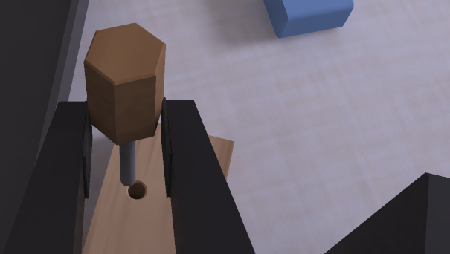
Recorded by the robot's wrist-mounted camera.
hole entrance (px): [136, 190]
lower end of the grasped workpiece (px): [128, 179]
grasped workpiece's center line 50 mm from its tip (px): [125, 72]
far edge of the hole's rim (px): [137, 182]
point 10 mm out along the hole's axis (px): [137, 179]
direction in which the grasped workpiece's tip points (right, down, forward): [0.00, 0.61, 0.79]
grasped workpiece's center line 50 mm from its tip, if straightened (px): [133, 108]
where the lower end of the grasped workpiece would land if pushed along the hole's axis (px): [127, 191]

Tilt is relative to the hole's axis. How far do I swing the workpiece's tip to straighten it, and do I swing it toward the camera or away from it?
11.1°, away from the camera

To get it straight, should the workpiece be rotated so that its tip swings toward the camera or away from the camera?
Away from the camera

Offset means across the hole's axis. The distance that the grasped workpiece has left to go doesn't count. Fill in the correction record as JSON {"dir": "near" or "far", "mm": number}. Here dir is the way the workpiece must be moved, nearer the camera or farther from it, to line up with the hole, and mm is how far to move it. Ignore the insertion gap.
{"dir": "far", "mm": 0.6}

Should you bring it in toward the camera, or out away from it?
Out away from it

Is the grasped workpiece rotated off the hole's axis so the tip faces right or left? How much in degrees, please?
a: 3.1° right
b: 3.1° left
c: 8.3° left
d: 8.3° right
a

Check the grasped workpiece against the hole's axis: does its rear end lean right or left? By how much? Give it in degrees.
left, 3.1°
